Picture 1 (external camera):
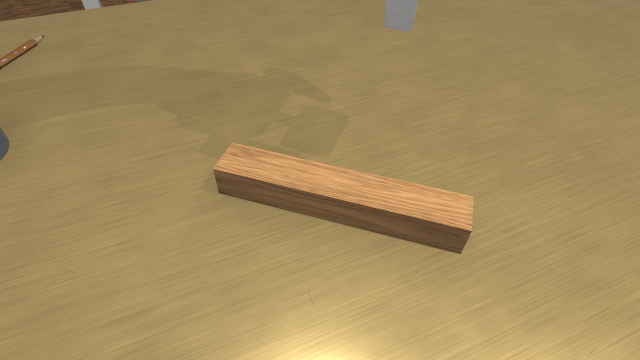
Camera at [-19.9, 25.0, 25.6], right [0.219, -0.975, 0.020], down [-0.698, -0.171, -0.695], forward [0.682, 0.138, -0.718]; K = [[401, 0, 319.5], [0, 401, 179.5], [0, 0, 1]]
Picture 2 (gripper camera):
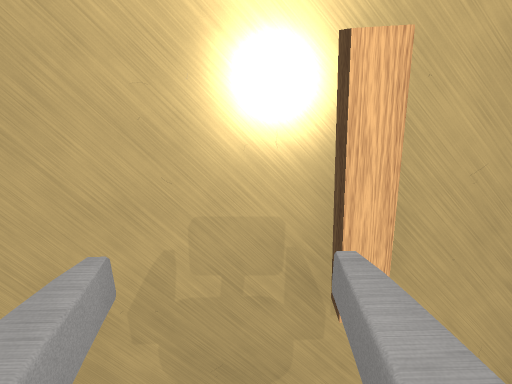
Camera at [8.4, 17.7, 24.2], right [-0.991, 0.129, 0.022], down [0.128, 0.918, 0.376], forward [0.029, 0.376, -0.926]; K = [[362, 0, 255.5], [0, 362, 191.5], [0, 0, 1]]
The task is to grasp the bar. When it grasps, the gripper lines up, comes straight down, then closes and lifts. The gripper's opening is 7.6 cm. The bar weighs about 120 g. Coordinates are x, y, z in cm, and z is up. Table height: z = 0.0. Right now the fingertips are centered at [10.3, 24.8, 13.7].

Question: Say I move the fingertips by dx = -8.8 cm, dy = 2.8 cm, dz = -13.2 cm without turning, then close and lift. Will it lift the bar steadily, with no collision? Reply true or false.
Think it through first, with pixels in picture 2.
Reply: Open fingertips: [311, 182] and [418, 180]
Their height above the table: 0.4 cm
Way in: clear.
The fingers overlap it by 2.5 cm from their tips.
Width at the pads: 3.4 cm
Once gripped, the pads press on it head-on.
Weight: about 120 g
Center of mass: [364, 189], 0.2 cm horizontally from the middle of where it's gripped
The pads can hold that.
Answer: true

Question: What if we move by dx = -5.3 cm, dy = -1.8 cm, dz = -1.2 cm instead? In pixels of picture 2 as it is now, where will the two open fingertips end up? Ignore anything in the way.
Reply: [257, 196] and [472, 191]

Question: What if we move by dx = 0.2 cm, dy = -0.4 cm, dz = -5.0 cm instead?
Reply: [142, 205] and [304, 202]

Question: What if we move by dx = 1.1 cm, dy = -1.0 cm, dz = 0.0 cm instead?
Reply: [74, 256] and [300, 251]

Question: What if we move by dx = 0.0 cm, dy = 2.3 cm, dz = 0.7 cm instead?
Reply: [124, 341] and [340, 336]

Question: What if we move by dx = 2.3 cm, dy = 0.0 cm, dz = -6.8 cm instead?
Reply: [115, 204] and [261, 201]

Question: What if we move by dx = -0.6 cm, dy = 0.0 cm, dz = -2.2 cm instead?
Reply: [145, 242] and [334, 238]
